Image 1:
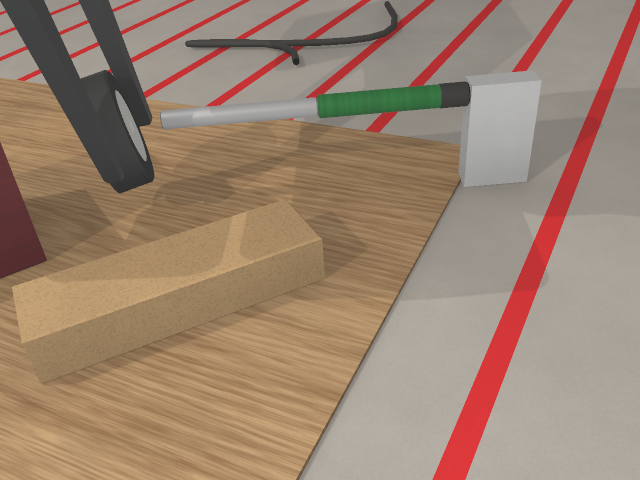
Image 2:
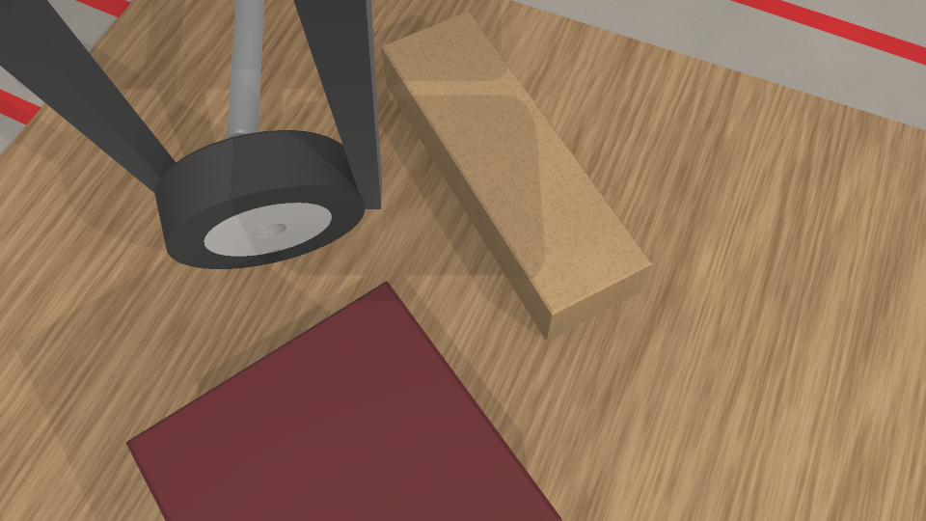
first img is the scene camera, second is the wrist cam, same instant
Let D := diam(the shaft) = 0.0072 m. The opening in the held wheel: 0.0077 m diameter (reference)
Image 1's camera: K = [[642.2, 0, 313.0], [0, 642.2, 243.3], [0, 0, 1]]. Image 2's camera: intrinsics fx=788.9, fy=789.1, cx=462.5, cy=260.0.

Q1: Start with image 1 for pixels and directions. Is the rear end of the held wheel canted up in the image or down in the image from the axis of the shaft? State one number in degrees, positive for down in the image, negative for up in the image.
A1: 15
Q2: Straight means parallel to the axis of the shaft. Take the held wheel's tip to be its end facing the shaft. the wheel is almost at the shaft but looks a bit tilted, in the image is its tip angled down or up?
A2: its tip is angled up.
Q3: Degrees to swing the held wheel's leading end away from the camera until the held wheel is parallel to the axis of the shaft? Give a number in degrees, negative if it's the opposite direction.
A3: -7
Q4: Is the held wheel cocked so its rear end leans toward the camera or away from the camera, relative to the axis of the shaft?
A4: toward
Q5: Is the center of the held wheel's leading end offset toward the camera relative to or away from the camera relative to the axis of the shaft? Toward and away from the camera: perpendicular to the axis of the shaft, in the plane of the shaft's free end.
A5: toward
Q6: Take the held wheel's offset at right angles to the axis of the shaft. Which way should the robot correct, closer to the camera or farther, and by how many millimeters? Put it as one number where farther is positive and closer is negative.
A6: +3.6 mm
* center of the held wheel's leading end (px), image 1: [131, 126]
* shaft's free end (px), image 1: [162, 120]
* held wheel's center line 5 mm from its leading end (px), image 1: [119, 130]
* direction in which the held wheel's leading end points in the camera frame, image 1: [0.93, -0.36, 0.07]
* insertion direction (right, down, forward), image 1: [1.00, -0.09, 0.00]
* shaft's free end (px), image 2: [242, 140]
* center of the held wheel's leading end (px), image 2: [256, 177]
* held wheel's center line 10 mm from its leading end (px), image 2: [266, 217]
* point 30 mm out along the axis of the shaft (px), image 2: [235, 252]
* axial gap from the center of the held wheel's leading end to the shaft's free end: 11.0 mm
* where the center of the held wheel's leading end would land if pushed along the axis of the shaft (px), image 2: [258, 138]
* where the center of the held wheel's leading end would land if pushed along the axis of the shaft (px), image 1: [160, 123]
